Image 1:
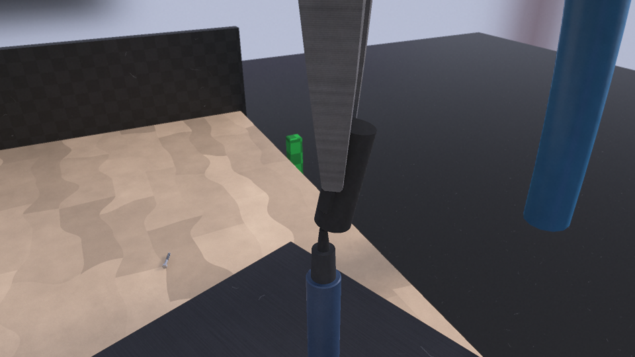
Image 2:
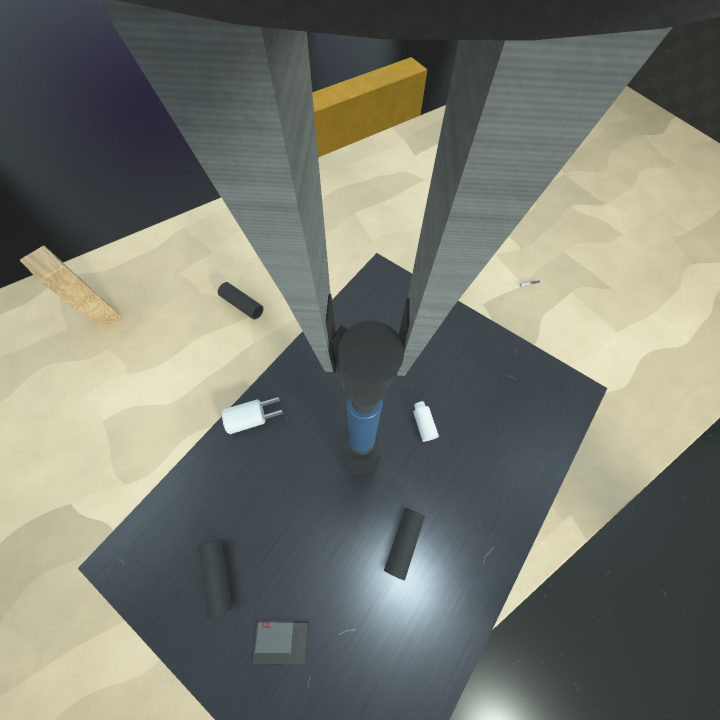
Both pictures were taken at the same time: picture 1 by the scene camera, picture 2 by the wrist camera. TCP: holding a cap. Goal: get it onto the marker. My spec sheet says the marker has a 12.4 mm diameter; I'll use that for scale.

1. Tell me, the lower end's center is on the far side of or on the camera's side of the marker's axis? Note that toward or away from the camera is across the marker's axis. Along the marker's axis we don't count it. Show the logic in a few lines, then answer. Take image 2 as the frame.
Image 2: lower end at x=365, y=384, marker at x=365, y=378
Image 1: lower end at x=332, y=222, marker at x=323, y=229
Let g be the gap along the axis, d the offset away from image 2's camera, and s the offset to the right in image 2
s ≈ -0.1 mm
In image 2 it looks -2.2 mm out along the axis: 0.38 g + 0.93 d = -2.2
In image 1 it looks 3.1 mm out along the axis: 0.82 g + 0.11 d + 0.56 s = 3.1
Solving: g = 4.4 mm, d = -4.2 mm
Final answer: Camera's side

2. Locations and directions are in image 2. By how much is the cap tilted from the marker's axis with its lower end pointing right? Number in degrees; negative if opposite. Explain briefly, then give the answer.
Lower end at x=365, y=384
30 mm back along its center line: x=368, y=367
If it were straight, that would be at x=367, y=349
The difference has a component of 2.2 px right
At about 3.23 px/mm, that's 2.2 / 3.23 = 0.7 mm
Its rear end leans asin(0.7 / 30) = 1° that way, so its lower end points left
Final answer: -1

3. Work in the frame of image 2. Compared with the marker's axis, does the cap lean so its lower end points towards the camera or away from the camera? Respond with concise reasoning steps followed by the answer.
If it were straight, the cap would be seen about 21° from end-on
It's seen about 10° from end-on
Its rear end leans 21 - 10 = 11° towards the camera, so its lower end points away from the camera
Final answer: Away
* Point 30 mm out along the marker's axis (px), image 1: x=323, y=171
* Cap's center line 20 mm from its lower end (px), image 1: x=341, y=184
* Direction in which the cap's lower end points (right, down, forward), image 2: [-0.04, 0.24, 0.97]
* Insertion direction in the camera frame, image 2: [-0.02, 0.42, 0.91]
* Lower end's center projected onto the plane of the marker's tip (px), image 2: x=364, y=388
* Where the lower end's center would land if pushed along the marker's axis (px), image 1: x=332, y=230

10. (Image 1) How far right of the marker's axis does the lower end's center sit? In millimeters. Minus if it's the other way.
4.1

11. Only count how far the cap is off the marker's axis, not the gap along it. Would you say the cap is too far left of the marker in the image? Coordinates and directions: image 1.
No

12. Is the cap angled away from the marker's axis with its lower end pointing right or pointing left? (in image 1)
Left

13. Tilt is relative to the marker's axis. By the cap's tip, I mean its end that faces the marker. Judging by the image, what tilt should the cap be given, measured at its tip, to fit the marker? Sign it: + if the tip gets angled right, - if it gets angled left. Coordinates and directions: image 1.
11°
